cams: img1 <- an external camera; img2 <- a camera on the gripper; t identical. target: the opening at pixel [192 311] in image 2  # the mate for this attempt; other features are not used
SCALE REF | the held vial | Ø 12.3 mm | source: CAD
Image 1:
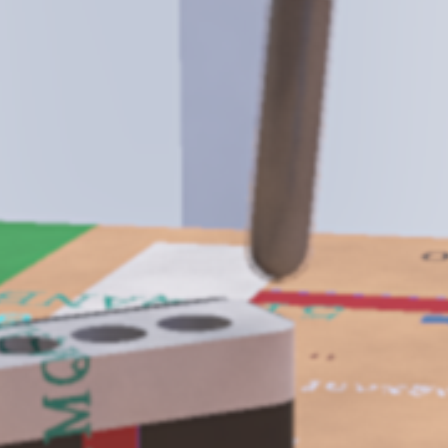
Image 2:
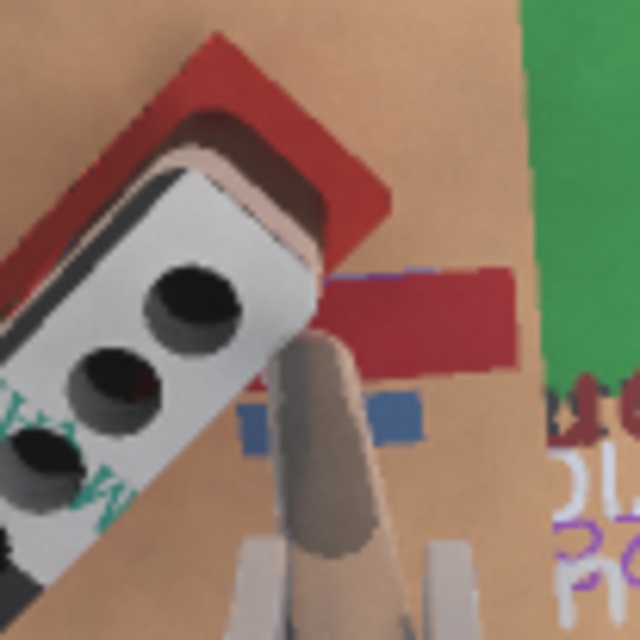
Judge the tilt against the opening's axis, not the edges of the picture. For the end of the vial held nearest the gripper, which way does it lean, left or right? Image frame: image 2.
right
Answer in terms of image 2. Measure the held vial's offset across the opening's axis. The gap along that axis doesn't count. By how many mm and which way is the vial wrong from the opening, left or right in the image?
17.4 mm right
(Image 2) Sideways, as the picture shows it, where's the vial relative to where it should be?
Too far right
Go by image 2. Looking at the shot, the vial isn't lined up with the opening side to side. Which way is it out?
Right
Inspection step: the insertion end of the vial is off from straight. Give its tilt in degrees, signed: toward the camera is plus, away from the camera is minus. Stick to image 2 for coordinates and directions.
-1.6°
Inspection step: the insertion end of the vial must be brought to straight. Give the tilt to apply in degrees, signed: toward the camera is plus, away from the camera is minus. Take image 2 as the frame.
1.6°
